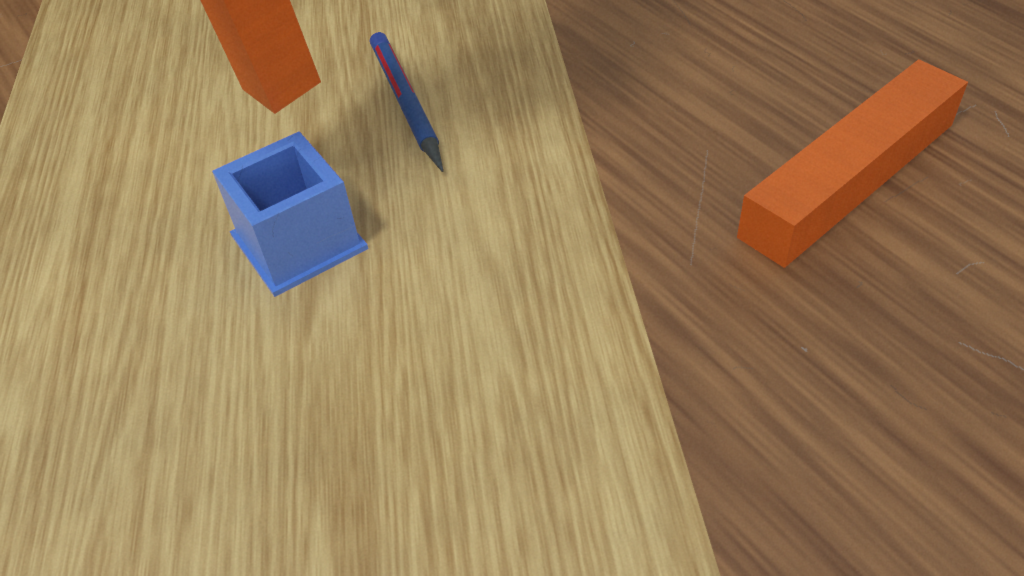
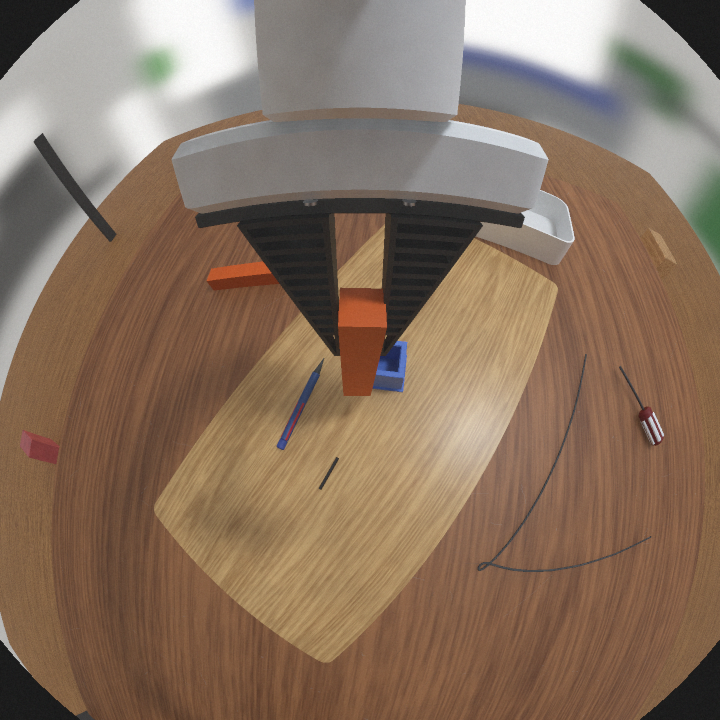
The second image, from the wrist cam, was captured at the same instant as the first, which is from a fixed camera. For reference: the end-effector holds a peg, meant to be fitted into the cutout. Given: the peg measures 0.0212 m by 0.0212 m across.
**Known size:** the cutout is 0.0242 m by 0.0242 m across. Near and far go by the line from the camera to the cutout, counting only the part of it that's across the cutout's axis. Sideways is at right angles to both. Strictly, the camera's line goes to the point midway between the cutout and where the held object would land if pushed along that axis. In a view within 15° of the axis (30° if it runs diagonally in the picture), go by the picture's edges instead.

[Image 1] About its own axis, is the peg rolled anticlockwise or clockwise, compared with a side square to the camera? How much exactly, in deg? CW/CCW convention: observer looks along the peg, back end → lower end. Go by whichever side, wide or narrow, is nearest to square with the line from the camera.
Anticlockwise, 20.7°
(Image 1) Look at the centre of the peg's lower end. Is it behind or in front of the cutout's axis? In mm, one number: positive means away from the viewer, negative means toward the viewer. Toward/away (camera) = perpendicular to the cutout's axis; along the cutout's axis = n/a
34.3
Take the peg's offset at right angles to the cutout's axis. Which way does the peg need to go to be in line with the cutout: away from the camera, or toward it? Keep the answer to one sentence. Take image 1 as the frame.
It needs to go toward the camera.
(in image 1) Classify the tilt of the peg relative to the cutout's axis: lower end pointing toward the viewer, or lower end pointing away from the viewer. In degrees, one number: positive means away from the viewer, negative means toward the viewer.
2.3
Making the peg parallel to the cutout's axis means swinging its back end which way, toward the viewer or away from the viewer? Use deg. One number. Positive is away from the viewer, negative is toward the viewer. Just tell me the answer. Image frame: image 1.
2.3
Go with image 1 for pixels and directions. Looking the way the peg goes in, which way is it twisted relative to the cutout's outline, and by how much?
Counterclockwise, 8.9°
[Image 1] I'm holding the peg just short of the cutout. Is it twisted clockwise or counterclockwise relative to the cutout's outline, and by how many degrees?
Counterclockwise, 8.9 degrees.
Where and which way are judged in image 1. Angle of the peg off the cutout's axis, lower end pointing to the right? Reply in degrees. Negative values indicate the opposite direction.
5.3
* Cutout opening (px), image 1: (276,175)
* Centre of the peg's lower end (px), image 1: (281,85)
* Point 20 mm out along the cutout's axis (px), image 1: (261,131)
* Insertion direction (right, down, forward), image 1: [0.06, 0.65, 0.76]
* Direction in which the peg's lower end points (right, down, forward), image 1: [0.13, 0.59, 0.79]
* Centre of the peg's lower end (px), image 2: (357,383)
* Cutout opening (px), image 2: (385,357)
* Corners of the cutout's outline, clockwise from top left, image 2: (373,343), (401,346), (398,371), (370,368)
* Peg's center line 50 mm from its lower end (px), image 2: (358,358)
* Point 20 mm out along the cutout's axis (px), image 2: (386,347)
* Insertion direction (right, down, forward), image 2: [0.07, 0.40, 0.92]
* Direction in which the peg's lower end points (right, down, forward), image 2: [-0.03, 0.39, 0.92]
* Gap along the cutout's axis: 11.4 mm
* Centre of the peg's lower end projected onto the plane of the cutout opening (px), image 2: (358,387)
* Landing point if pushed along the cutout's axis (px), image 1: (289,110)
